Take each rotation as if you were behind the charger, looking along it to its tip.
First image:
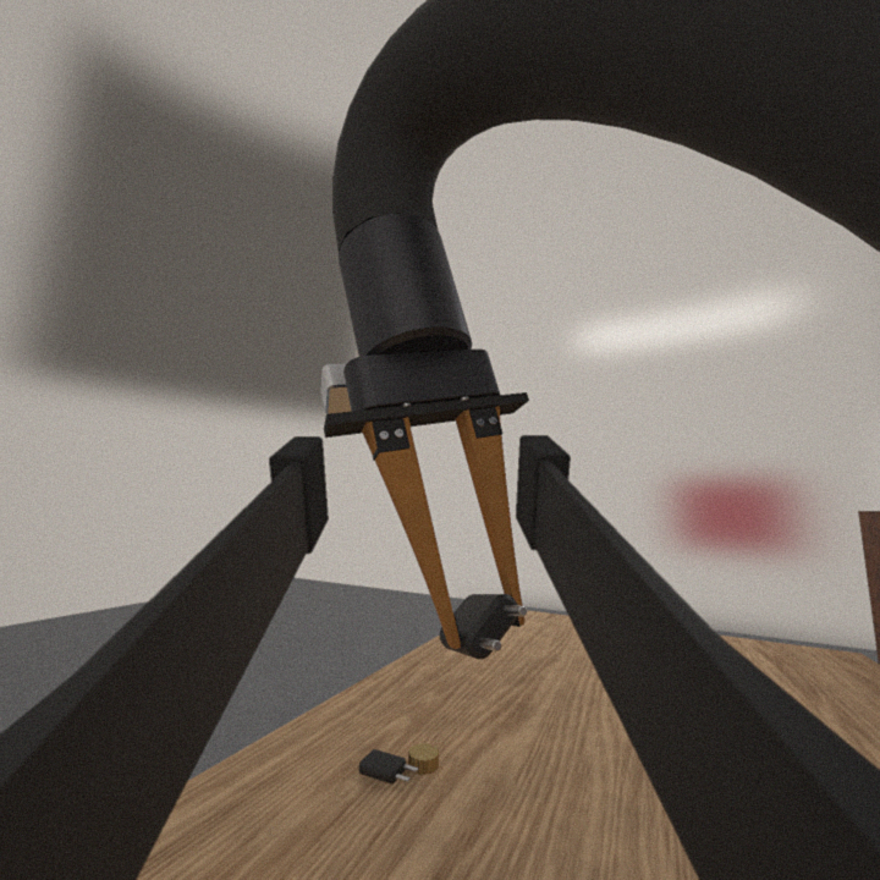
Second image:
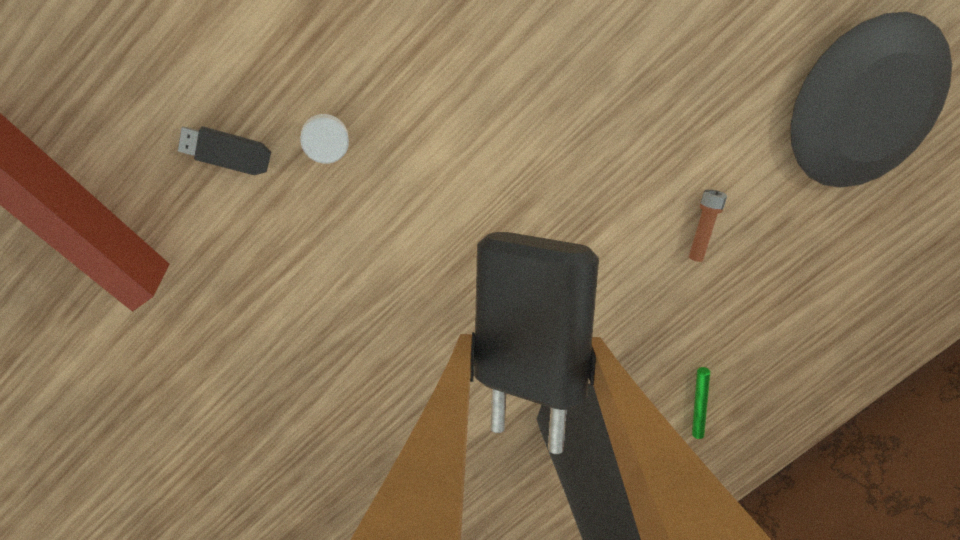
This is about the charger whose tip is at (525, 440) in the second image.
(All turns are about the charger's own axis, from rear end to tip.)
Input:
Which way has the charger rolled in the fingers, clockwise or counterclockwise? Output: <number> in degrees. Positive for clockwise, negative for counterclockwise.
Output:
+30.6
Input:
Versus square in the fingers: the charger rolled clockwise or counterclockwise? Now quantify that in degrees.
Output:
30.6° clockwise
